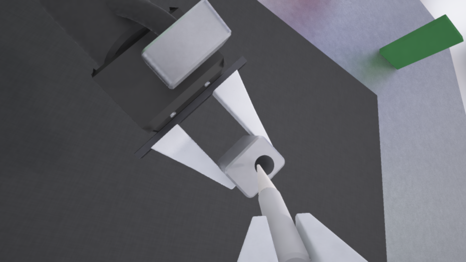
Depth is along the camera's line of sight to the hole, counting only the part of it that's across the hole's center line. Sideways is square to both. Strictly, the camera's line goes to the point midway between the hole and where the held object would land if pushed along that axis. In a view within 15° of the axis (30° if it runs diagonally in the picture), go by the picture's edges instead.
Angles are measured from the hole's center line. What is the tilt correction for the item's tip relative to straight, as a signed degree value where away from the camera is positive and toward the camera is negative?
-4°
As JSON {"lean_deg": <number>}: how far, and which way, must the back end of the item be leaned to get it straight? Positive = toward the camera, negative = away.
{"lean_deg": -4}
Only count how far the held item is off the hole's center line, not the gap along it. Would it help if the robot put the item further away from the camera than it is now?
Yes
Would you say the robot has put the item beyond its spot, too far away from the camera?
No
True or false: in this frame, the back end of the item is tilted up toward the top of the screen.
False
